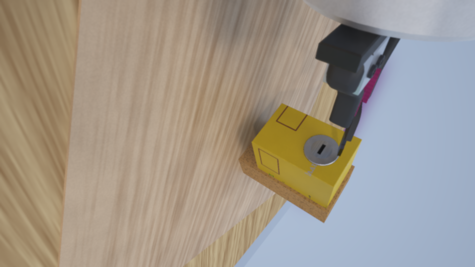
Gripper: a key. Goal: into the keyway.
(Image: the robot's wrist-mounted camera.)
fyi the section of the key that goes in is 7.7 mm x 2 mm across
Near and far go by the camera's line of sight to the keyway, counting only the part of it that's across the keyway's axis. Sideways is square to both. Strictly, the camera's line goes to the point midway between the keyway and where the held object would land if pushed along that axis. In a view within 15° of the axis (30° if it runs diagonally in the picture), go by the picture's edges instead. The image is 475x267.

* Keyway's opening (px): [321, 149]
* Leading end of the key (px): [338, 154]
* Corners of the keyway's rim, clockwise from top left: [322, 143], [326, 145], [320, 154], [316, 153]
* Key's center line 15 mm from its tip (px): [344, 139]
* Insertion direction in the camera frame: [0.16, 0.53, 0.83]
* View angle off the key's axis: 39°
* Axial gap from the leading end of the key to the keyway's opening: 3.5 mm
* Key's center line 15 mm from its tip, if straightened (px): [342, 142]
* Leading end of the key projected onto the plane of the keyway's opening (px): [338, 157]

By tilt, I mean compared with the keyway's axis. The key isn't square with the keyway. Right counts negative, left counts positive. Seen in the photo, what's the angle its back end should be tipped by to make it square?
3°

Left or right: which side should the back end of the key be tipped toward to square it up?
Left

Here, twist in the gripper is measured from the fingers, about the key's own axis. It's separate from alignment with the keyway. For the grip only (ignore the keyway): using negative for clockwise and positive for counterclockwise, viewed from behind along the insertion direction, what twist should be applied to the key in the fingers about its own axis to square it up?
-19°

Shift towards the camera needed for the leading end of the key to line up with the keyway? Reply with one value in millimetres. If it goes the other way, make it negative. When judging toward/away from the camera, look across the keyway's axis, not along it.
-2.8

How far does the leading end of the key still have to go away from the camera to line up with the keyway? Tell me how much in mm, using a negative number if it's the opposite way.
+2.8

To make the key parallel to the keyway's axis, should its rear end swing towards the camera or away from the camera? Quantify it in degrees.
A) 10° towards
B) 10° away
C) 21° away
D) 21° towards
A

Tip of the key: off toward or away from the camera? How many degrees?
Toward, 10°

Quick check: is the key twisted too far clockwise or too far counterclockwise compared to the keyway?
counterclockwise
